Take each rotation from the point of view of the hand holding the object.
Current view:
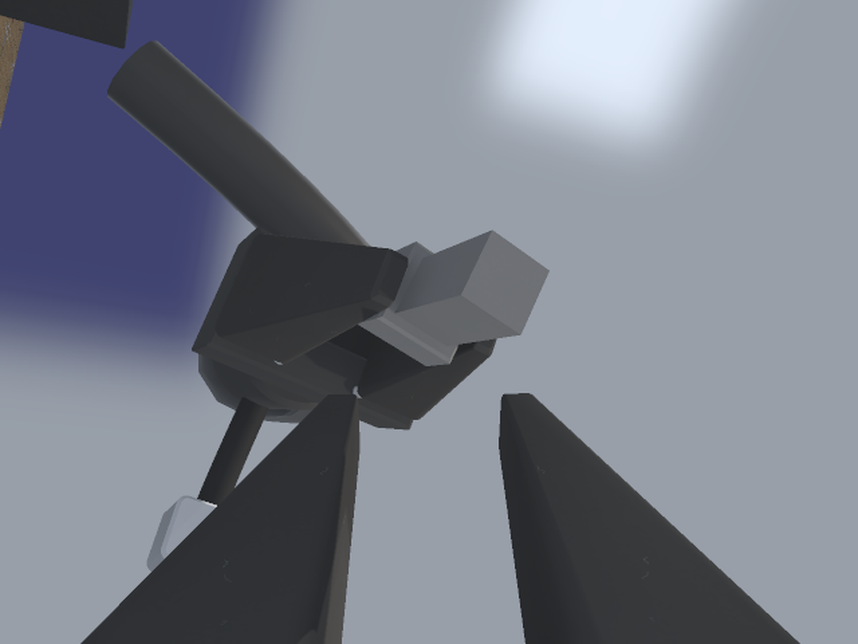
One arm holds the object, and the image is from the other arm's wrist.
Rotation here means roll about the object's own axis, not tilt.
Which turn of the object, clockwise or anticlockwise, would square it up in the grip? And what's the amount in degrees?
clockwise, 6°
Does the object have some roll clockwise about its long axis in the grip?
no
